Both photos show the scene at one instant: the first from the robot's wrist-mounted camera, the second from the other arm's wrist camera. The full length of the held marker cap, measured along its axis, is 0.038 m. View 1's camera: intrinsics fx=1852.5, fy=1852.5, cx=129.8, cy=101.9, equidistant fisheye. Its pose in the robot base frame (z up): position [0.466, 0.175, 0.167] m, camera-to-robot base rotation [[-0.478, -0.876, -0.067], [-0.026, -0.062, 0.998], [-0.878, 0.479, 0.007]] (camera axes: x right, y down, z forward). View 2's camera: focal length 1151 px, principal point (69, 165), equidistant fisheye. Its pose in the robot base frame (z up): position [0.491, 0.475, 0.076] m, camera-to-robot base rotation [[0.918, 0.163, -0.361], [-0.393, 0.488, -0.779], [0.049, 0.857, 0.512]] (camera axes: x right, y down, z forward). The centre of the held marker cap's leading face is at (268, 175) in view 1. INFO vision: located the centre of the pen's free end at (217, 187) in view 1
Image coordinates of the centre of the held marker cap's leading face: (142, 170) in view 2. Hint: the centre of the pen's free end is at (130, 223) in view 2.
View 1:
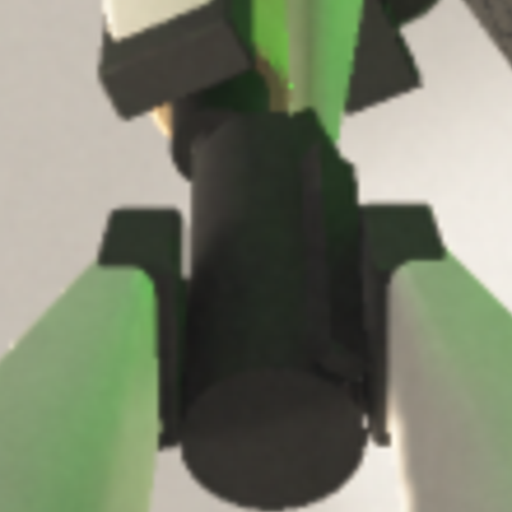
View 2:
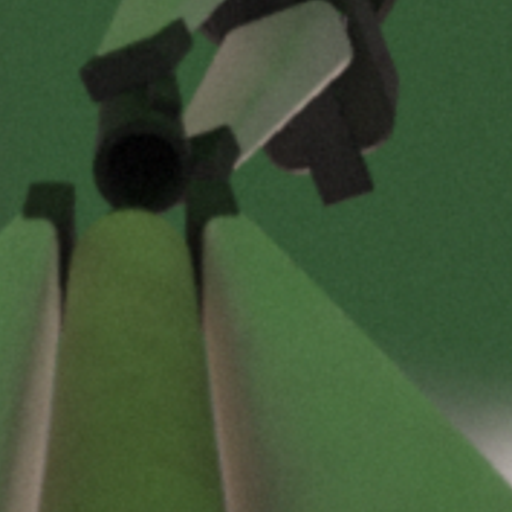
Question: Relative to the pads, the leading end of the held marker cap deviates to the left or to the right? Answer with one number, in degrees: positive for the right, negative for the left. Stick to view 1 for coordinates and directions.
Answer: 0
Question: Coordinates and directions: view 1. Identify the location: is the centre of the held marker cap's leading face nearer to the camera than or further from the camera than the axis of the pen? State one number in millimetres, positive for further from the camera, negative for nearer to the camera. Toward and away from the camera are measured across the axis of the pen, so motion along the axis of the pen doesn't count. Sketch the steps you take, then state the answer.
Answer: View 1: leading end at (268, 175), pen at (217, 187)
View 2: leading end at (142, 170), pen at (130, 223)
Let g be the gap along the axis, d the offset away from view 1's camera, and s the offset to the right in view 1
s ≈ 4.8 mm
In view 1 it looks -1.2 mm out along the axis: 0.53 g + 0.85 d - 0.02 s = -1.2
In view 2 it looks 1.9 mm across the axis (right is positive): -0.91 d - 0.42 s = 1.9
Solving: g = 4.8 mm, d = -4.3 mm
Final answer: -4.3
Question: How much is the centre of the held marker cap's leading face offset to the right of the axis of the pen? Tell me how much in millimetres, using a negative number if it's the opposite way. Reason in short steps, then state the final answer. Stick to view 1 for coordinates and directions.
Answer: Leading end at (268, 175), pen at (217, 187)
Gap along the axis ≈ 4.8 mm
Pushed straight on, it lands at (268, 148)
Its miss has a component of 50.7 px to the right
Scale that way ≈ 10.45 px/mm
Offset = 50.7 / 10.45 = 4.9 mm
Final answer: 4.9
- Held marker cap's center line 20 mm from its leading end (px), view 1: (271, 300)
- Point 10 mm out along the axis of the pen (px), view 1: (216, 244)
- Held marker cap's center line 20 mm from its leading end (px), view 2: (141, 136)
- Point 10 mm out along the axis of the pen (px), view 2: (130, 202)
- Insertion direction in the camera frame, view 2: [-0.05, 0.26, -0.97]
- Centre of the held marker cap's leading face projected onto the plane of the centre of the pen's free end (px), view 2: (143, 179)
